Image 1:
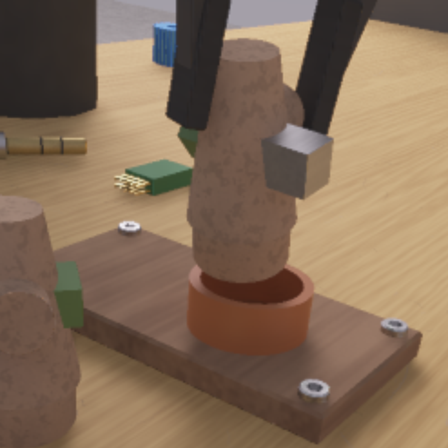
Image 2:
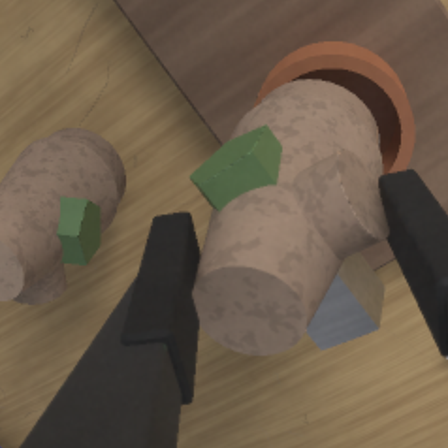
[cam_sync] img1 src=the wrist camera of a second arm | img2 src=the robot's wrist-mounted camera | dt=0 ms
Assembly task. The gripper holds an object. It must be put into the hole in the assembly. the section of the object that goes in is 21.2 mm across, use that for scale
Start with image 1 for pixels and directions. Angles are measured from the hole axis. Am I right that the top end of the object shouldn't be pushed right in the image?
No
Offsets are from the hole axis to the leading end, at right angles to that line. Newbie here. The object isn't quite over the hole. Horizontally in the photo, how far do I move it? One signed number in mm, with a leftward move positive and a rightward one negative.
-3 mm
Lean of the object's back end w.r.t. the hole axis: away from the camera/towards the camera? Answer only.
Towards
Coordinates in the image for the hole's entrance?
(252, 280)
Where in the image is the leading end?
(240, 257)
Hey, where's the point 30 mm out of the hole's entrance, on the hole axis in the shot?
(267, 142)
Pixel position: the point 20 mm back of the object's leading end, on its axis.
(242, 170)
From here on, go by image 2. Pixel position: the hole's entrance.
(331, 136)
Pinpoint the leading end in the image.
(314, 138)
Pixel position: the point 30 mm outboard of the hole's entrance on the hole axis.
(328, 213)
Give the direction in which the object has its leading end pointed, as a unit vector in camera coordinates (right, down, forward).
[0.25, -0.33, 0.91]
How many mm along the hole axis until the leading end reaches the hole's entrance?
5 mm
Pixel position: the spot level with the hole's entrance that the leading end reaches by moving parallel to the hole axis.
(315, 128)
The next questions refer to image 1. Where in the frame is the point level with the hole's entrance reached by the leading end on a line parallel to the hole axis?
(238, 278)
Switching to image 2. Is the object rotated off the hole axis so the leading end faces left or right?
Right
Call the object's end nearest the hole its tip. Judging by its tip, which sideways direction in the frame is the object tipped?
Right
